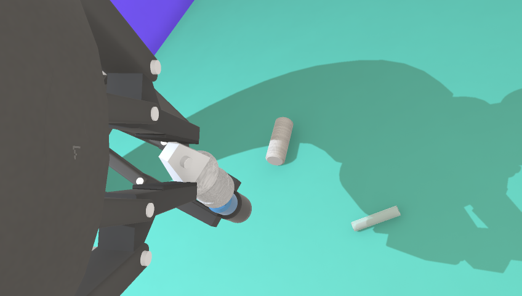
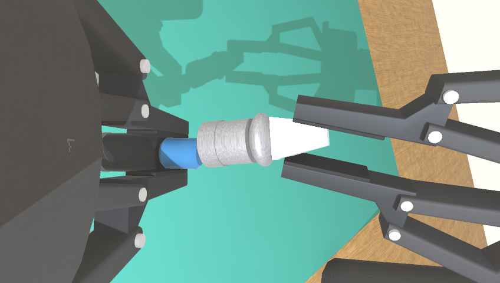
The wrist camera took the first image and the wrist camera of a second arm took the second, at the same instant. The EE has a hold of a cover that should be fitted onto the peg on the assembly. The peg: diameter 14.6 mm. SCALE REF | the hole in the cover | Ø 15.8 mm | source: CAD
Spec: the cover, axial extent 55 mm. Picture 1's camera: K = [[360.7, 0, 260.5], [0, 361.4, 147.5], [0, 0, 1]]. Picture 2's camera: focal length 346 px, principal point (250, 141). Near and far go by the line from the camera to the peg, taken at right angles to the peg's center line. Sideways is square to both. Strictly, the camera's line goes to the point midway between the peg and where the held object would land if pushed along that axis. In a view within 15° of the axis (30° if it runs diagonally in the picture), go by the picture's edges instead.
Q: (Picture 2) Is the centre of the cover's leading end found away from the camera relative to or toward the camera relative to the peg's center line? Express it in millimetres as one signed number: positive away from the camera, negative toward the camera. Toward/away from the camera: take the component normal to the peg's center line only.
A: -2

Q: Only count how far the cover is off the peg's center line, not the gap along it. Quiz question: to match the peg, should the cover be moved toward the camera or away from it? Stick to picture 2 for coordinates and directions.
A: Away from it

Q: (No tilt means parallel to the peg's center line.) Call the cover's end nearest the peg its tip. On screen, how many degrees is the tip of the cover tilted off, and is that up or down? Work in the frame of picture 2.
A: 4.9°, down

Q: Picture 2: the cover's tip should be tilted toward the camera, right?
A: yes

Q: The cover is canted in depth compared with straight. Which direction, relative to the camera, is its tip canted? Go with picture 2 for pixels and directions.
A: Away from the camera
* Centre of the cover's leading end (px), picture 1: (216, 189)
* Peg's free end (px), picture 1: (218, 199)
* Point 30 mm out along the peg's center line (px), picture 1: (201, 191)
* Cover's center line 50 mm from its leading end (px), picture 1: (174, 154)
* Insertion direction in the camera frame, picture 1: [0.16, 0.27, 0.95]
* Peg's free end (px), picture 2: (200, 153)
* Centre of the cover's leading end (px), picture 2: (207, 144)
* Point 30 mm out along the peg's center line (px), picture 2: (263, 154)
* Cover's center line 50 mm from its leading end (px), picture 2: (316, 135)
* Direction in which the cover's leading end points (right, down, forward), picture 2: [-0.93, 0.08, 0.35]
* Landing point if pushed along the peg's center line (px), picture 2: (198, 144)
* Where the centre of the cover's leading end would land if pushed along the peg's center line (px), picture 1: (218, 190)

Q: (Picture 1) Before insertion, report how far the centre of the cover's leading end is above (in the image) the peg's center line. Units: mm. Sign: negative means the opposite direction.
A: 4
